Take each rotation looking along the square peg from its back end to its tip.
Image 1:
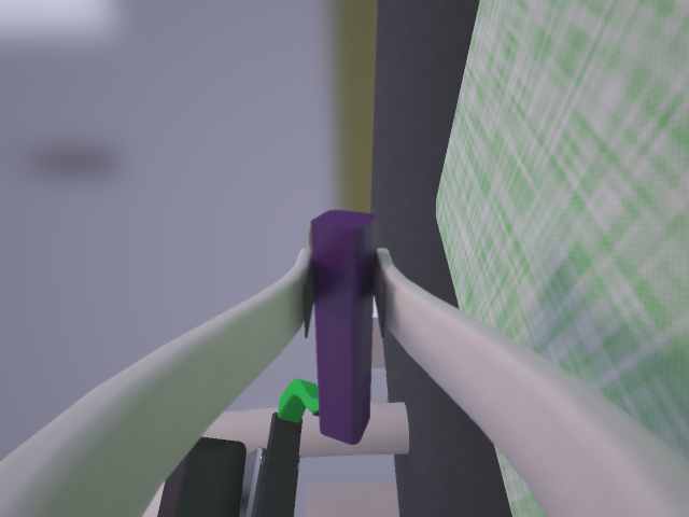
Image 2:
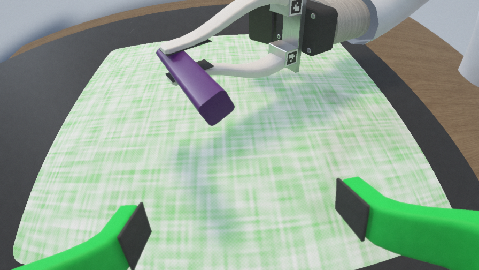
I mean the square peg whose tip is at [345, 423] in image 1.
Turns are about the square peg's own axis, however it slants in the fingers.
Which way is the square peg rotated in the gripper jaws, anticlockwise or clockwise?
clockwise
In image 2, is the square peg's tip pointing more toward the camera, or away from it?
toward
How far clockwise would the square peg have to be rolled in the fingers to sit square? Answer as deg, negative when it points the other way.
-22
